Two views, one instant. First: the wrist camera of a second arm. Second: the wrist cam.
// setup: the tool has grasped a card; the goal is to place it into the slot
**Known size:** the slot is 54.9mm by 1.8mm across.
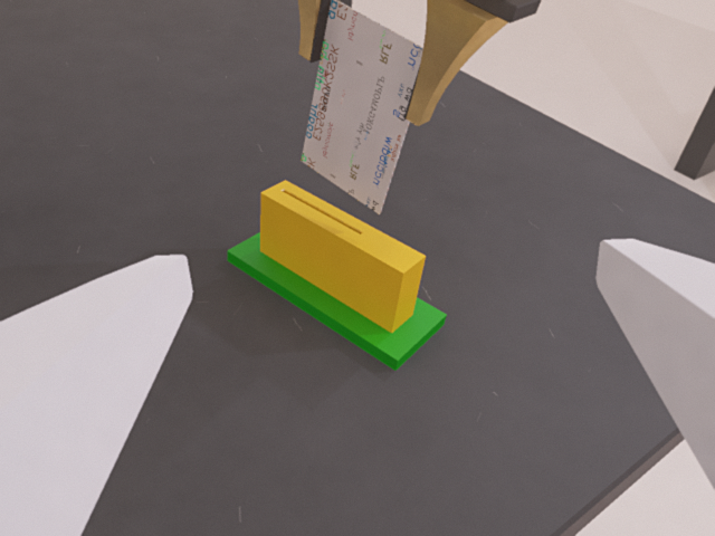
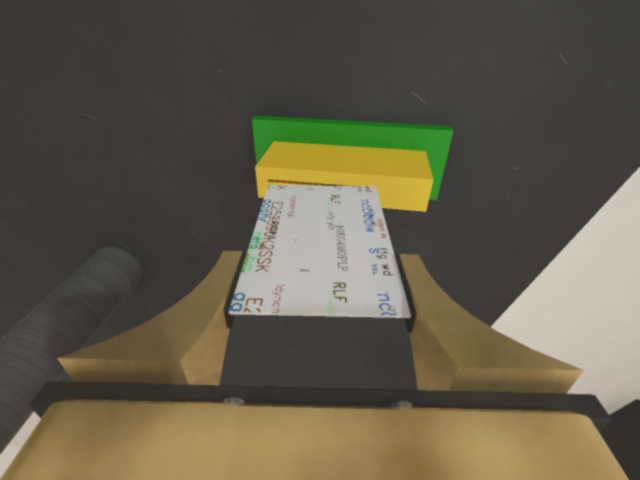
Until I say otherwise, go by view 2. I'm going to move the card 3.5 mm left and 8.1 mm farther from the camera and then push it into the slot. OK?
Not yet. Swing the card's back end 7° left and 3° farther from the camera, pivoting on its tip. Then make that move, and push it straight in.
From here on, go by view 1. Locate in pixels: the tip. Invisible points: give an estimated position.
(339, 186)
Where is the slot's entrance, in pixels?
(320, 210)
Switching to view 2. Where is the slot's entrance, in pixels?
(315, 184)
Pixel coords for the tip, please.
(321, 186)
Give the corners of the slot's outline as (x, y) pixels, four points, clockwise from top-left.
(268, 179), (364, 187), (364, 190), (268, 182)
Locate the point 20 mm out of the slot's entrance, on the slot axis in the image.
(308, 202)
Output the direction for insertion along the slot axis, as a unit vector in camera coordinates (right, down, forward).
[0.16, -0.58, 0.80]
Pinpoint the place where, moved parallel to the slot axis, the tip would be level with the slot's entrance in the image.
(325, 174)
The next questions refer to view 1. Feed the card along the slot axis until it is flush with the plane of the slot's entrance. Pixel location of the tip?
(337, 210)
